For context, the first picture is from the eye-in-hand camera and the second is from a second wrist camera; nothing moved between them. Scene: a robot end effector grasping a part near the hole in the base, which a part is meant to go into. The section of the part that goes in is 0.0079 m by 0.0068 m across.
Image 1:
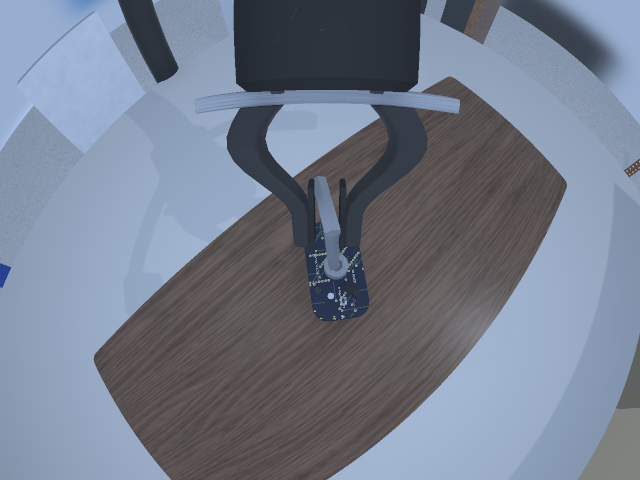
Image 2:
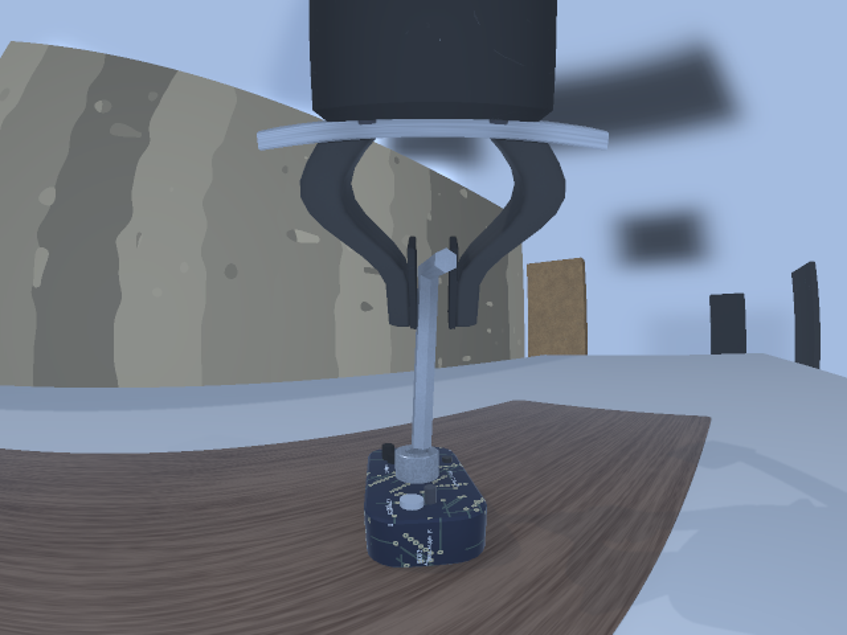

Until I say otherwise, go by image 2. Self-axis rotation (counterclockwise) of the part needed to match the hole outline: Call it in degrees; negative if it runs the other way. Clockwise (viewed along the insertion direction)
-5
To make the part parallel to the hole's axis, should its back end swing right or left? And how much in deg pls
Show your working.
Lower end at [421, 447]
50 mm back along its center line: [426, 316]
If it were straight, that would be at [420, 316]
The difference has a component of 5.7 px right
At about 2.7 px/mm, that's 5.7 / 2.7 = 2.1 mm
Its back end leans asin(2.1 / 50) = 2° that way, so its lower end points left
Answer: Left, 2°
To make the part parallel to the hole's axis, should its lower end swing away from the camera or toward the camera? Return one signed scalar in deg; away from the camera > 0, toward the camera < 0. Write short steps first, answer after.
If it were straight, the part would be seen about 72° from end-on
It's seen about 70° from end-on
Its back end leans 72 - 70 = 2° toward the camera, so its lower end points away from the camera
Answer: -2
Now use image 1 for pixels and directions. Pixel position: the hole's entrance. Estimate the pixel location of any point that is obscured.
[336, 264]
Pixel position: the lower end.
[333, 264]
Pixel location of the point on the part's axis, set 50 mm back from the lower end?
[331, 238]
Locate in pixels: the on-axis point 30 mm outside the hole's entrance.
[338, 253]
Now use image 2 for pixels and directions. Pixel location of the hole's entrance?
[416, 450]
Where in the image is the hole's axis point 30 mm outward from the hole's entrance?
[416, 374]
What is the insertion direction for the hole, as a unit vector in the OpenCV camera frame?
[0.00, 1.00, -0.06]
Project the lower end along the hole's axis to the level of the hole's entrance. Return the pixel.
[421, 450]
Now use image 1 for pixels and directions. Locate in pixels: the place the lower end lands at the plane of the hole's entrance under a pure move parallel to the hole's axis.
[333, 264]
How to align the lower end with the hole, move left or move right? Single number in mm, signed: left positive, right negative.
-1.7
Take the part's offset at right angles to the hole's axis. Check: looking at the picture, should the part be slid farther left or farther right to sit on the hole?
Farther right
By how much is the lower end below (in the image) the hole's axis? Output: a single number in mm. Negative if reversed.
0.0
